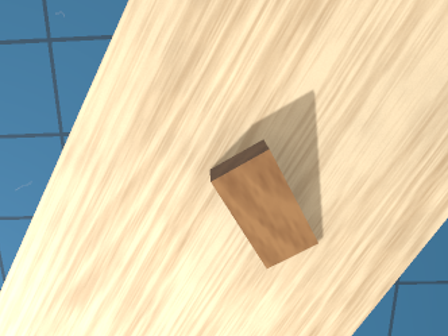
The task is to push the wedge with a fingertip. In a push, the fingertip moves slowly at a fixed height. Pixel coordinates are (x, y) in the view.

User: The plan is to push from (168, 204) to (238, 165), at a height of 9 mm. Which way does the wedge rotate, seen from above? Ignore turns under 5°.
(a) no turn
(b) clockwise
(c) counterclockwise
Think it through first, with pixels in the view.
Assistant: In the view, it goes mostly right.
The center of mass is at (259, 197).
The push's line passes above the center of mass.
Pushing right, above the center of mass, turns it clockwise.
Answer: b
